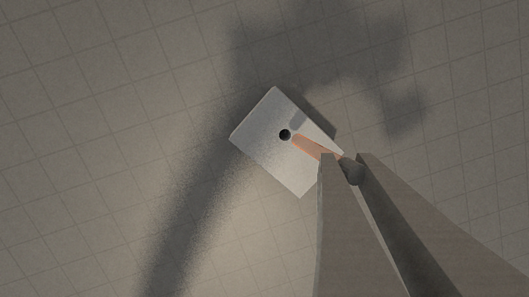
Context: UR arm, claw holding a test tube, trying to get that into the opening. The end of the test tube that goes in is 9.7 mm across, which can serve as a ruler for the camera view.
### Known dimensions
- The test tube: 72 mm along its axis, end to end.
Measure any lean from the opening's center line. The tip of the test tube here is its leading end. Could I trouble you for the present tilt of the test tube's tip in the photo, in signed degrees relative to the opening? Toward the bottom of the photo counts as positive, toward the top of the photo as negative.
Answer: -5°
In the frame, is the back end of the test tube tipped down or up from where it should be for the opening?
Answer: down
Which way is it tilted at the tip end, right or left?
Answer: left
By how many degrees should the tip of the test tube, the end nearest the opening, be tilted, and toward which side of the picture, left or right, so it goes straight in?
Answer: 14° to the right
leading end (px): [296, 139]
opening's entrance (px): [285, 135]
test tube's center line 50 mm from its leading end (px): [333, 160]
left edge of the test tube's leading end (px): [291, 139]
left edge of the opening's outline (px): [279, 135]
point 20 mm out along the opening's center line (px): [289, 139]
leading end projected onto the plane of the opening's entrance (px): [292, 135]
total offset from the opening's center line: 0.0064 m
